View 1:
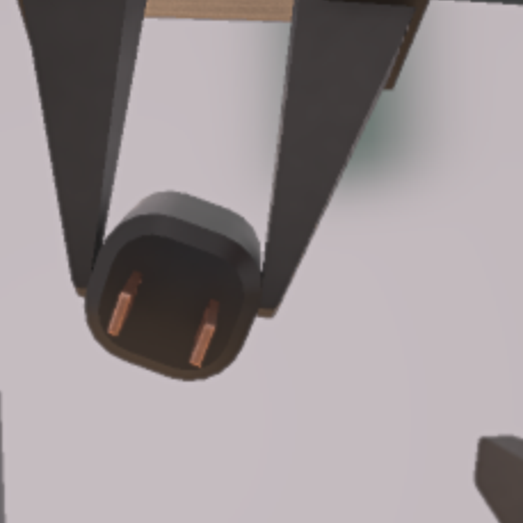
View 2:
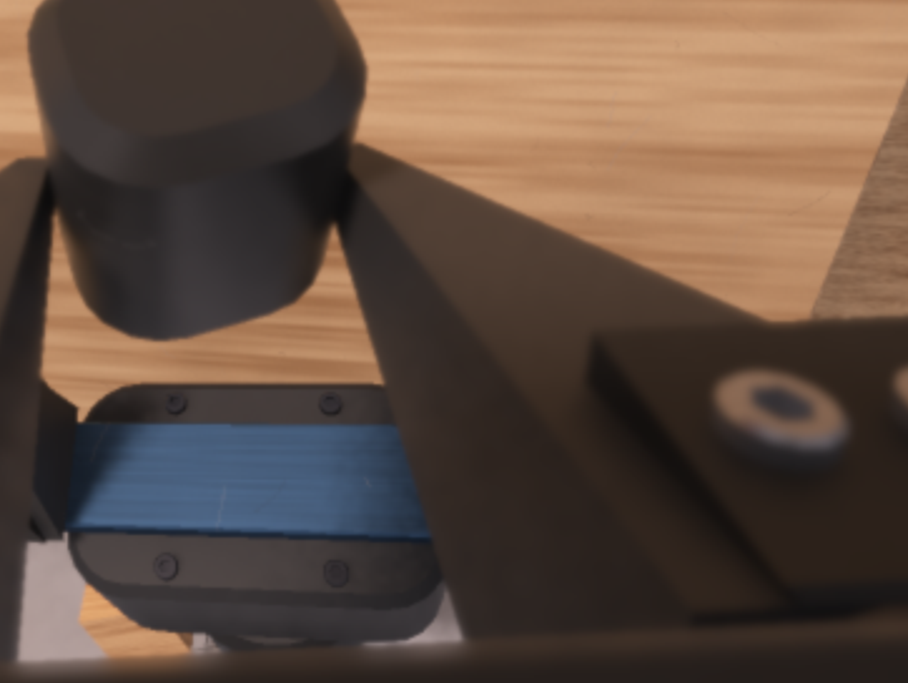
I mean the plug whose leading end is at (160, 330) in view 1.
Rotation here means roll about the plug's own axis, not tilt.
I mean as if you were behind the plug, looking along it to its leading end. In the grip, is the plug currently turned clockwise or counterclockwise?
counterclockwise
